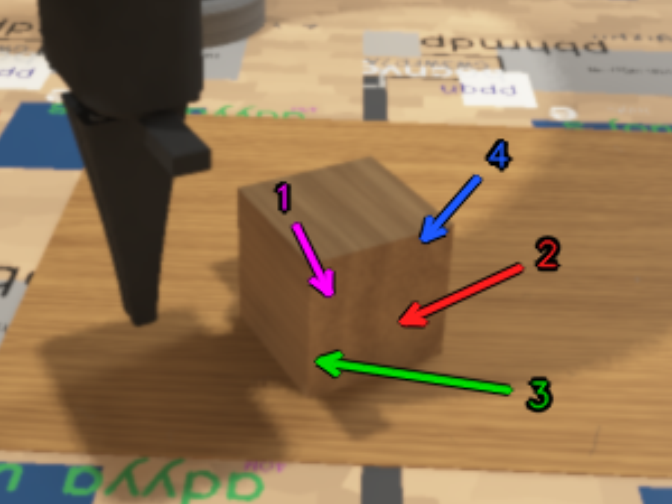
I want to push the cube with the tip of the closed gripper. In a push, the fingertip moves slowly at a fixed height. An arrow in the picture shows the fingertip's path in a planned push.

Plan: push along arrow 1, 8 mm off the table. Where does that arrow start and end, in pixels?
From [296, 226] to [328, 292]

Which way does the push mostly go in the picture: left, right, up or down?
down

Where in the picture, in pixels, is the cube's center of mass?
[340, 271]

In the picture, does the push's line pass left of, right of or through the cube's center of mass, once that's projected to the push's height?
Through it

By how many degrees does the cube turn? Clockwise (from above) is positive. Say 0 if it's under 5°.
0
